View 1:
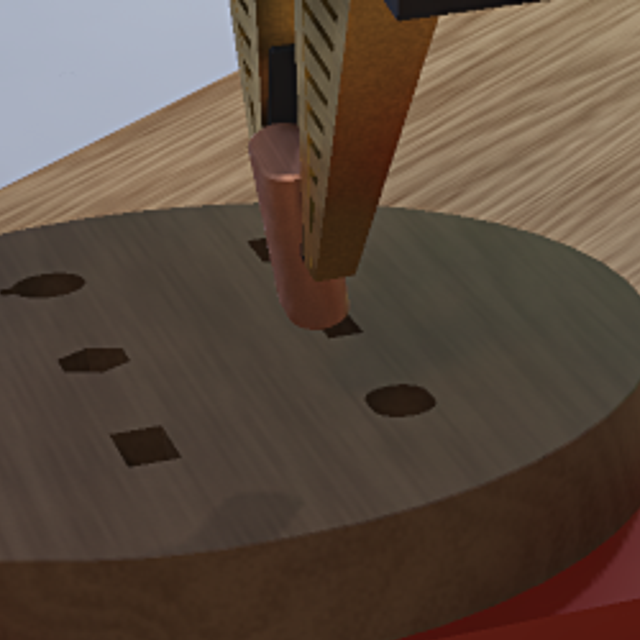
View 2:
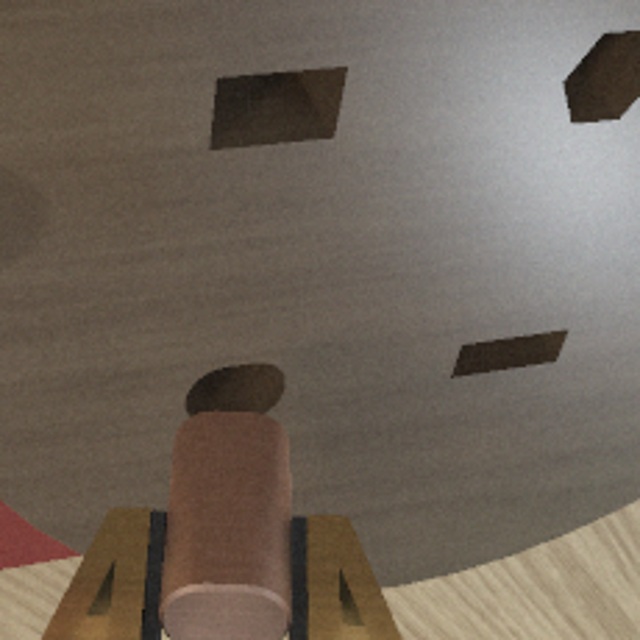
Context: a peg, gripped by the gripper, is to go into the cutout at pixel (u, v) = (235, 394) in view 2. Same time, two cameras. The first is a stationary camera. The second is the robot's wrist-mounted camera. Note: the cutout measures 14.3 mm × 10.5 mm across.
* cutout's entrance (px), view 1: (400, 400)
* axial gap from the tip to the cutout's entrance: 21.5 mm
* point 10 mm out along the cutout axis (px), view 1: (394, 341)
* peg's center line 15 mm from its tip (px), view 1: (299, 225)
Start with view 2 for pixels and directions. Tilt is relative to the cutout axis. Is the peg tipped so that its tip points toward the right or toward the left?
Its tip points toward the right.
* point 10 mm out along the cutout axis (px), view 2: (259, 447)
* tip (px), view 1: (314, 303)
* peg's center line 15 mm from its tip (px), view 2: (228, 529)
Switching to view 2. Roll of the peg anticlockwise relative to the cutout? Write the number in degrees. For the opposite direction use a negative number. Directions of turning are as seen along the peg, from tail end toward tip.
3
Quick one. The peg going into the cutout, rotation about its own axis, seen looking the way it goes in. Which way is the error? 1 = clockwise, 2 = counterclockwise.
2
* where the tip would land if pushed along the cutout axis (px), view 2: (178, 320)
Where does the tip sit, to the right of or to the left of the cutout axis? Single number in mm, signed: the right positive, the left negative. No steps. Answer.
-2.9
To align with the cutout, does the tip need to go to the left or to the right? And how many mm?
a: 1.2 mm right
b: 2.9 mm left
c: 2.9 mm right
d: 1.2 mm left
c
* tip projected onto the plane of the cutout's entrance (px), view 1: (329, 435)
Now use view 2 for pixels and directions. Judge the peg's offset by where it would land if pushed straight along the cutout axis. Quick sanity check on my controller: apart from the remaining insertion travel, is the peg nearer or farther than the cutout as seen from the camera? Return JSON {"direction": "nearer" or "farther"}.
{"direction": "nearer"}
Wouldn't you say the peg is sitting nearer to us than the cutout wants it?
Yes
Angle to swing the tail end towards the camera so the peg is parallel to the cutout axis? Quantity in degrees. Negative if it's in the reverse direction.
-15
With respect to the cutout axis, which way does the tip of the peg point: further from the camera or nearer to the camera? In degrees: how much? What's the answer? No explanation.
15° further
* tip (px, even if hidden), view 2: (231, 443)
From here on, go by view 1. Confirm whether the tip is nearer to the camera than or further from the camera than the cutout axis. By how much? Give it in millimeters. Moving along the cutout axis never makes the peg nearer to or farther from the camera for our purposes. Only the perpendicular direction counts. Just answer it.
12.1 mm nearer
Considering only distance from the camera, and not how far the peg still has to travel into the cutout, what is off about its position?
It is too close to the camera
